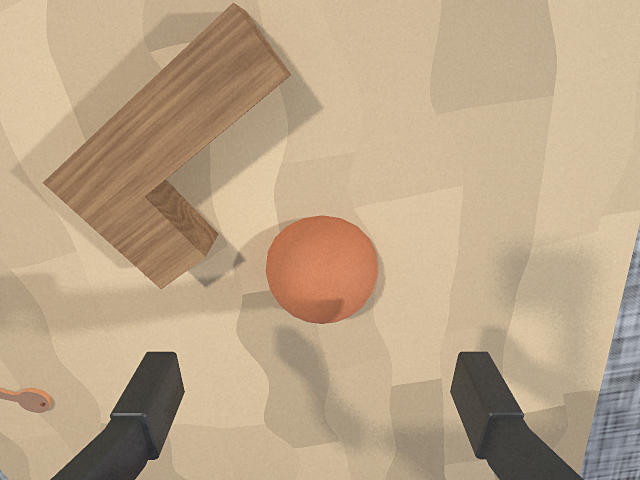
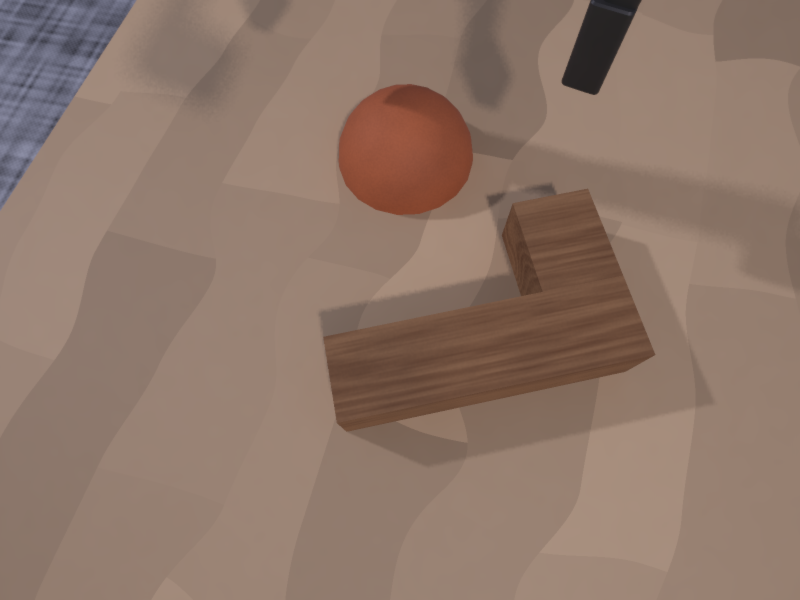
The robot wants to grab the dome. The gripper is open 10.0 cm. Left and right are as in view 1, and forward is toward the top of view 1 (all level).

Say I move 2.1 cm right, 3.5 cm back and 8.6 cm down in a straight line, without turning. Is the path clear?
No.
